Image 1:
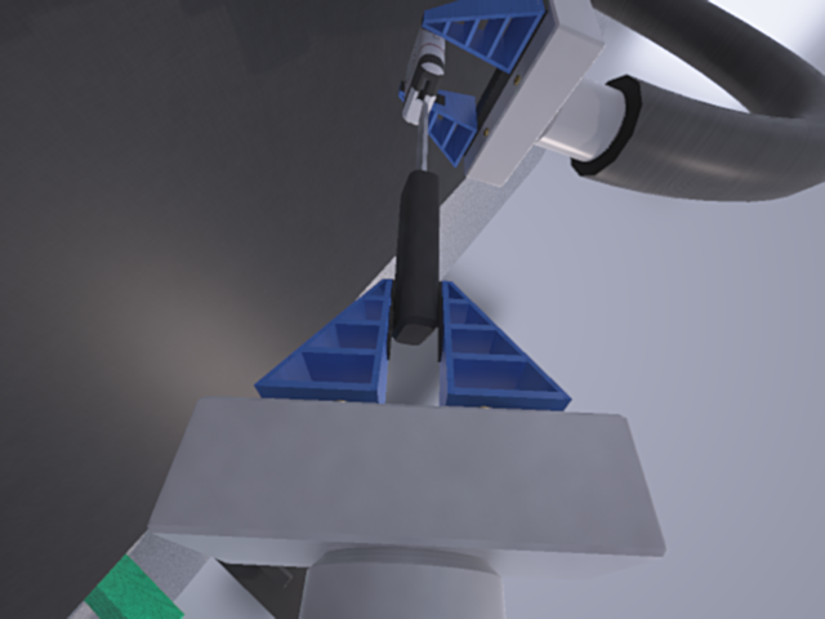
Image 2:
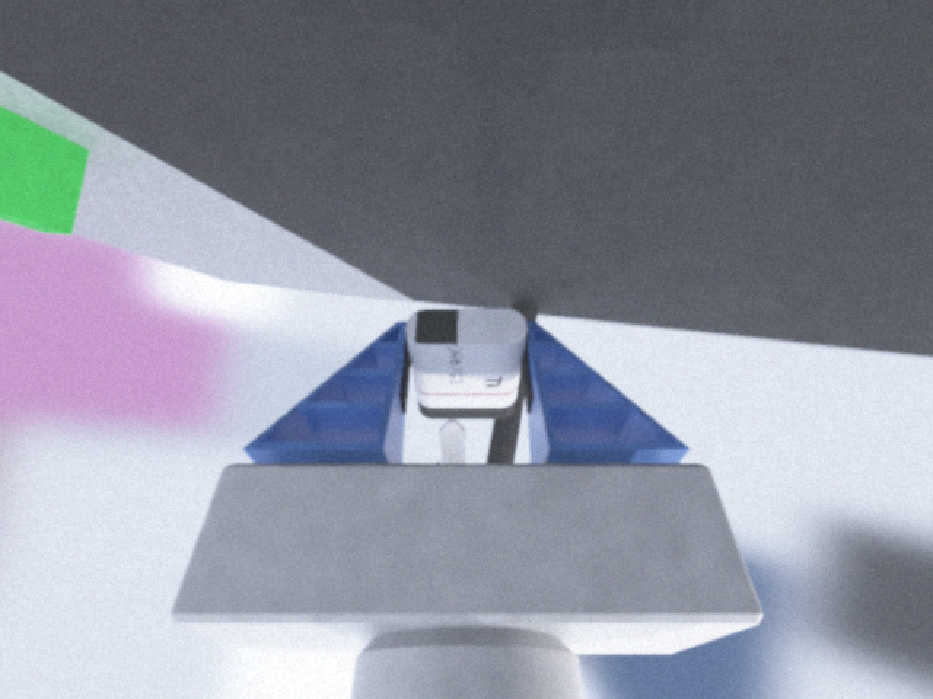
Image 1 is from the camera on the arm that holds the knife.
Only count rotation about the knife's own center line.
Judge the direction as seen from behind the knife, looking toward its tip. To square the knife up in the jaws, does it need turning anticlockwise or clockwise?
Anticlockwise
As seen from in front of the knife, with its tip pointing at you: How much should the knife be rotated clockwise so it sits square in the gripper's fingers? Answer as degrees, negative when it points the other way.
17
